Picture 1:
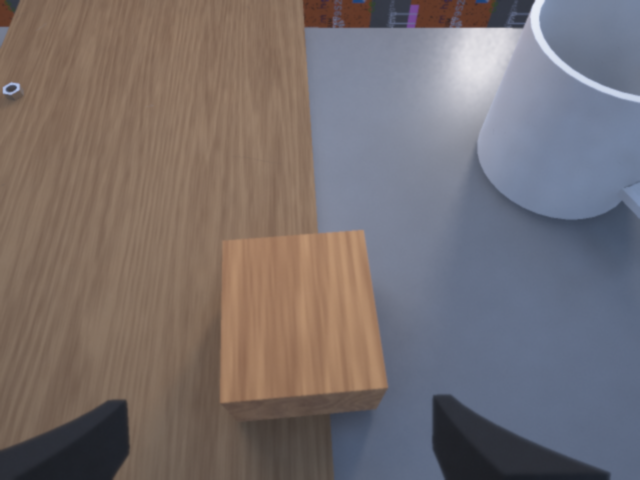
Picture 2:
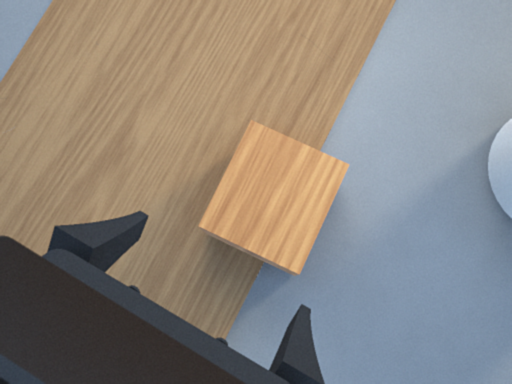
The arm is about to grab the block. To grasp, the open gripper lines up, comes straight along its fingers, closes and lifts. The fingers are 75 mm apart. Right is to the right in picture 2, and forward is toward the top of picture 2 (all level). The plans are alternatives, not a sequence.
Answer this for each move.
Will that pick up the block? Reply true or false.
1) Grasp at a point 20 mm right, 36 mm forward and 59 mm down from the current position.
true
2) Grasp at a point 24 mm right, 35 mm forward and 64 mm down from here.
true
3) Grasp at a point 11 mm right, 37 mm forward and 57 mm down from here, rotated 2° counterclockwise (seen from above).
false
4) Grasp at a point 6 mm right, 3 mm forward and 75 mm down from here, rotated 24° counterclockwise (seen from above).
false
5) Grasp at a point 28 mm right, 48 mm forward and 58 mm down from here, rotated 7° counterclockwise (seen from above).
true
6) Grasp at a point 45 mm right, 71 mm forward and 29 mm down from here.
false
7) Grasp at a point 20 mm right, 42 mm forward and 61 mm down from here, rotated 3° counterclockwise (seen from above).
true
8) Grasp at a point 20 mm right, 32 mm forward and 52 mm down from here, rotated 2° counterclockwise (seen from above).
true
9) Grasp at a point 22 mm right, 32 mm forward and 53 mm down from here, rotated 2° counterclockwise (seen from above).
true
